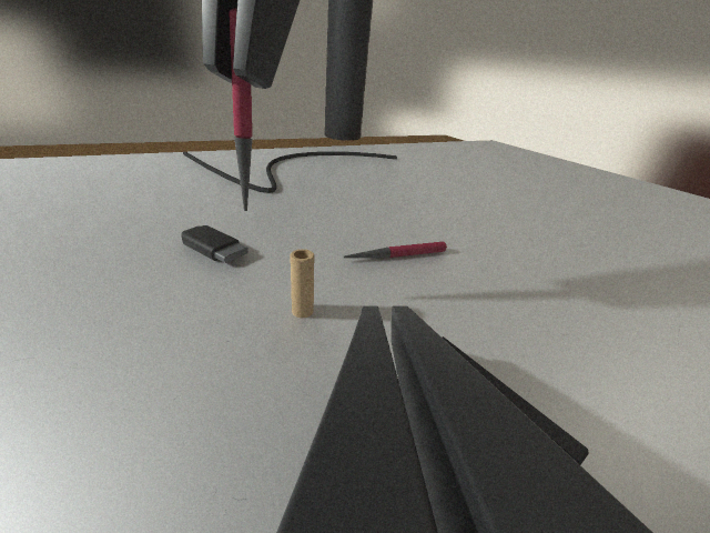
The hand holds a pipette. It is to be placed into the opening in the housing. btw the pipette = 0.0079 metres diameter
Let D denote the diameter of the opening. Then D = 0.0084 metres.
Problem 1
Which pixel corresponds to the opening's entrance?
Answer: (302, 254)
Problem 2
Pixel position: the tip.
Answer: (245, 210)
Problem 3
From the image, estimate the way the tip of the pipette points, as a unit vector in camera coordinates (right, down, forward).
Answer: [-0.10, 0.92, 0.38]
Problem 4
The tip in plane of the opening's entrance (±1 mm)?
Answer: no
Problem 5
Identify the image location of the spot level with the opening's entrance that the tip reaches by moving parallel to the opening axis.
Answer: (248, 238)
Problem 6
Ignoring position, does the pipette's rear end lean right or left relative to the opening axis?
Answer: right
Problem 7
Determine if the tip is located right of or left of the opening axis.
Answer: left
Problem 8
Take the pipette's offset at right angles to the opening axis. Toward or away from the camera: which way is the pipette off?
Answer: Away from the camera
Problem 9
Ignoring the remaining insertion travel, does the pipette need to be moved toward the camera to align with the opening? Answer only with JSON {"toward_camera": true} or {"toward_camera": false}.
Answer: {"toward_camera": true}
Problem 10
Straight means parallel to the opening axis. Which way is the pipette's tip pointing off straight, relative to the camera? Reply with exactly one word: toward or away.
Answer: toward
